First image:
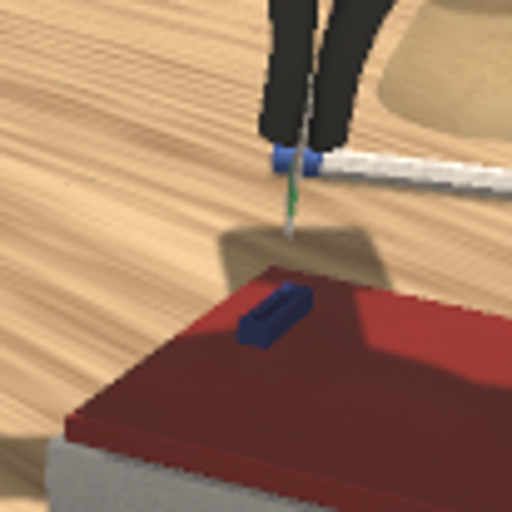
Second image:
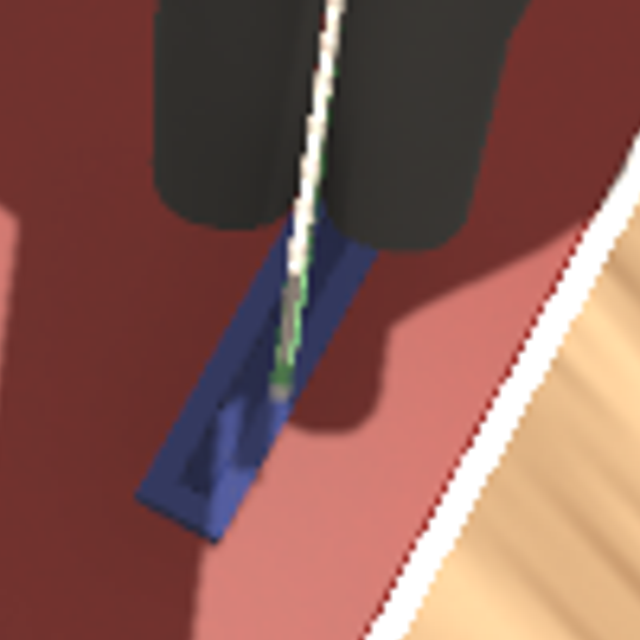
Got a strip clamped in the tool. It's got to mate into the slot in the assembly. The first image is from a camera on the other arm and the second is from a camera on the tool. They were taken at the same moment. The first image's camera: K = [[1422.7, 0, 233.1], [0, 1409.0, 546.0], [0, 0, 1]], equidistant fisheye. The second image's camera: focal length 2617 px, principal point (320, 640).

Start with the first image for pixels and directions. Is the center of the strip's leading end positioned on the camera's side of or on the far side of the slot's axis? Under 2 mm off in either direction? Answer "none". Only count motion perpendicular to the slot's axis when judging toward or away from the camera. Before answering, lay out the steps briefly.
Leading end at (288, 218), slot at (278, 303)
Gap along the axis ≈ 19.1 mm
Pushed straight in, it lands at (277, 308)
Its miss has a component of 5.8 px towards the camera
Scale that way ≈ 1.61 px/mm
Offset = 5.8 / 1.61 = 3.6 mm
=> Camera's side
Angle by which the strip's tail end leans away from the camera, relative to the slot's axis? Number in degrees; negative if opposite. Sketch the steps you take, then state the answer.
If it were straight, the strip would be seen about 74° from end-on
It's seen about 72° from end-on
Its tail end leans 74 - 72 = 2° towards the camera, so its leading end points away from the camera
=> -2
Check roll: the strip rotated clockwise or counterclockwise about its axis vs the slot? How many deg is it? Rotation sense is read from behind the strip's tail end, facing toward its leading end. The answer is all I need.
20 degrees counterclockwise
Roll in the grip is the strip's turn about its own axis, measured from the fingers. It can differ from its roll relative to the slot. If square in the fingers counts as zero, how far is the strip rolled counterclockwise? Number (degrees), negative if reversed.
-1
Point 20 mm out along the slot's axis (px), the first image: (288, 209)
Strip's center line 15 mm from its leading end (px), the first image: (299, 147)
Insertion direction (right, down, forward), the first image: [-0.09, 0.87, 0.49]
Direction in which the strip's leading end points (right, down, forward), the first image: [-0.14, 0.84, 0.53]
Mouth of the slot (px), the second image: (277, 335)
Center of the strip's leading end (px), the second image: (307, 218)
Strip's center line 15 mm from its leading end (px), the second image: (316, 141)
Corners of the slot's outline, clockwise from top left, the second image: (346, 178), (373, 193), (207, 495), (180, 480)
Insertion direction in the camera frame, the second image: [-0.08, 0.07, 0.99]
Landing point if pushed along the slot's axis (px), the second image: (285, 282)
